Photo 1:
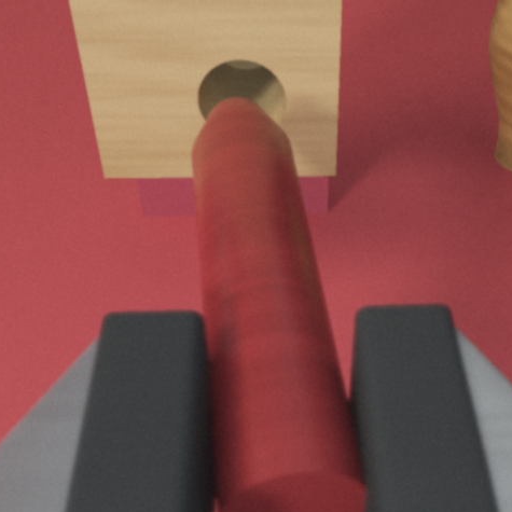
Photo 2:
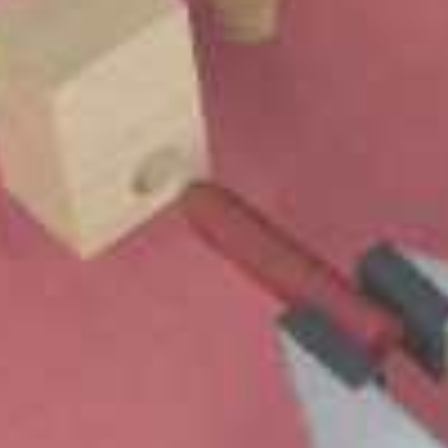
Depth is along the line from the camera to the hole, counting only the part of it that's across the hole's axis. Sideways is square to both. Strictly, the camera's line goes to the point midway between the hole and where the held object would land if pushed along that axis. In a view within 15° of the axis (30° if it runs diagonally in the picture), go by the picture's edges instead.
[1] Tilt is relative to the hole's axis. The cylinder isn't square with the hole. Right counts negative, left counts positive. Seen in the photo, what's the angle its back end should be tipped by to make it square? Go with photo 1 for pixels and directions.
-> 6°
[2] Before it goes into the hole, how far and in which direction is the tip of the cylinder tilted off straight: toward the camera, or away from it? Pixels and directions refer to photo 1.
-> 3° toward the camera
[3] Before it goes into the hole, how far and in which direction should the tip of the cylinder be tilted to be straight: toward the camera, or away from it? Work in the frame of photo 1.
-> 3° away from the camera
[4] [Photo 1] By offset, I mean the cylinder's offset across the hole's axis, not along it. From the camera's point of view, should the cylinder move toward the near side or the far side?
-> Toward the far side.
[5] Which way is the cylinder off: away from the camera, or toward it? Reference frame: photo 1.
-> toward
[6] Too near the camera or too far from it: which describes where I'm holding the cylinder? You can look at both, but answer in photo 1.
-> Too near the camera.
